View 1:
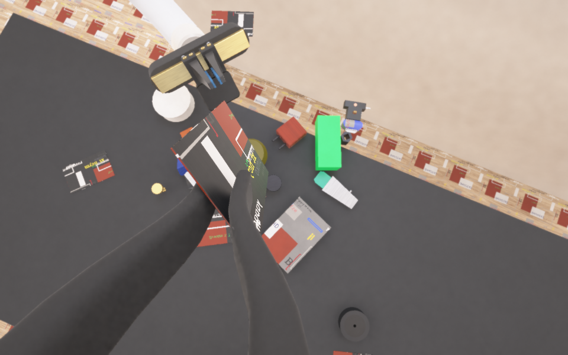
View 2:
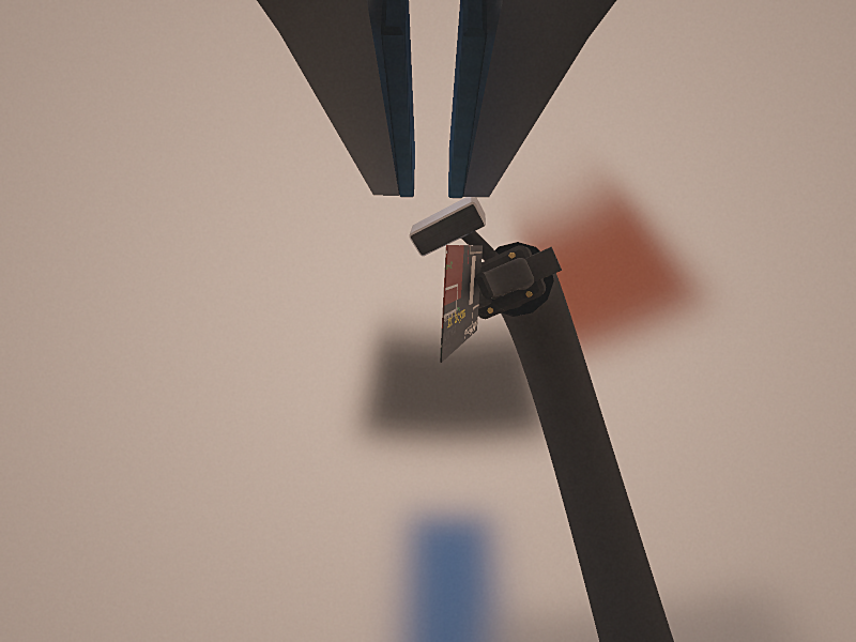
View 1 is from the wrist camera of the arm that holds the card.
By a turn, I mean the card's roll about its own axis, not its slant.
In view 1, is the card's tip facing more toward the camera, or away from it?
Away

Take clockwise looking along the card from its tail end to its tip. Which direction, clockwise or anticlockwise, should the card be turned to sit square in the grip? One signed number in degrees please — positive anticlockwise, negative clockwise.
-28

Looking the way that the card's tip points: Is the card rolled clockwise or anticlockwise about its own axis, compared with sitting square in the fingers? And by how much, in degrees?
Anticlockwise, 28°
